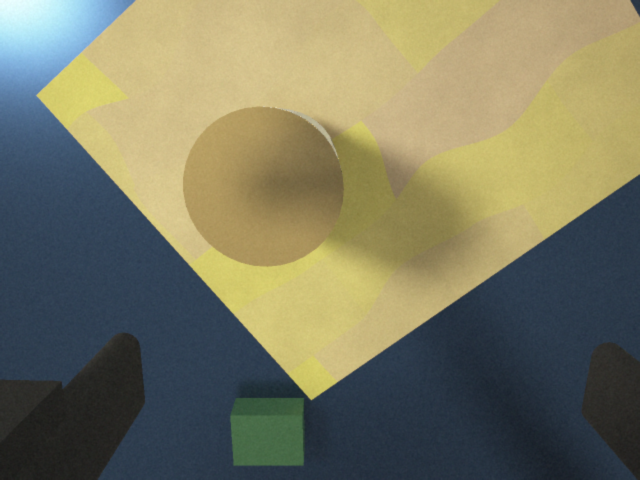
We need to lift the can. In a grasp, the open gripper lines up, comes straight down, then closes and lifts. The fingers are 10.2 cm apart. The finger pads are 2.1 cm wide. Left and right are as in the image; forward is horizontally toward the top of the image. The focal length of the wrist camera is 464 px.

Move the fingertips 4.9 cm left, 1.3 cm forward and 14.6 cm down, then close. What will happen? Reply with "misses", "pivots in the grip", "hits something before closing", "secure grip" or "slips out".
secure grip

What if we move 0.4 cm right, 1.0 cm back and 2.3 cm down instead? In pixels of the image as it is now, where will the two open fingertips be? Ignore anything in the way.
(193, 358) and (550, 365)

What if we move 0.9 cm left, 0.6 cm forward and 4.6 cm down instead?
(167, 278) and (479, 284)

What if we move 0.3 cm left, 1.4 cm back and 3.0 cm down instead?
(178, 358) and (514, 364)

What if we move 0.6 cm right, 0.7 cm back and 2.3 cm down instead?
(198, 347) and (556, 355)

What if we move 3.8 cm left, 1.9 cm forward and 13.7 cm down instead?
(167, 194) and (368, 198)

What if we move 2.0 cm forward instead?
(136, 291) and (595, 300)
